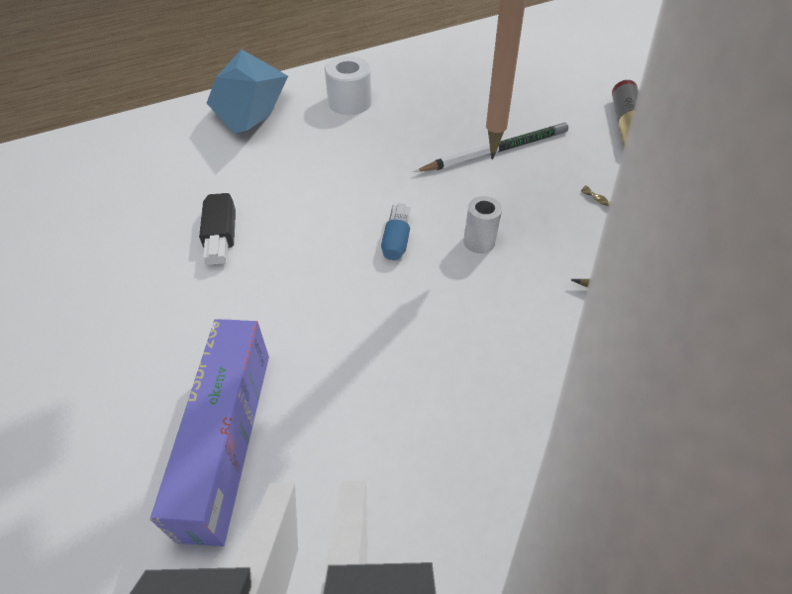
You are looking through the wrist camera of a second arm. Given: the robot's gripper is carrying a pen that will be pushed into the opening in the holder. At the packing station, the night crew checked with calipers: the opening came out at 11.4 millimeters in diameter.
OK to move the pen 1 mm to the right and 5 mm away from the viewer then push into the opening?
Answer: No. That move goes the wrong way. Move the pen 1 mm to the right and 5 mm toward the viewer. Then push it straight in.

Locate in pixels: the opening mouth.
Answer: (485, 207)

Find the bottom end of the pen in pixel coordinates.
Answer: (492, 159)

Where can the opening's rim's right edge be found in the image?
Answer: (495, 209)

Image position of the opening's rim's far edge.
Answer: (486, 200)

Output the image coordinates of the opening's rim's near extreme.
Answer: (484, 214)

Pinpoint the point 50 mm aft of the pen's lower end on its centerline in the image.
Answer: (503, 68)

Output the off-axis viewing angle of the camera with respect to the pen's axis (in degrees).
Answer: 54.1°

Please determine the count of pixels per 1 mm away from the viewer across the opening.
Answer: 1.2

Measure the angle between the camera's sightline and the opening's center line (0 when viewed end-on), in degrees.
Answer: 47.8°

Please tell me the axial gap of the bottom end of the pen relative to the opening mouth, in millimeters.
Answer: 30 mm

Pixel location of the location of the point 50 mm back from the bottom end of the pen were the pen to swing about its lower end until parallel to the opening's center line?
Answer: (507, 70)

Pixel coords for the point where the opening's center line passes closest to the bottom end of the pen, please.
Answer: (492, 164)

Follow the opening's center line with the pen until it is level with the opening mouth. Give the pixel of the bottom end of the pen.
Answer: (485, 201)
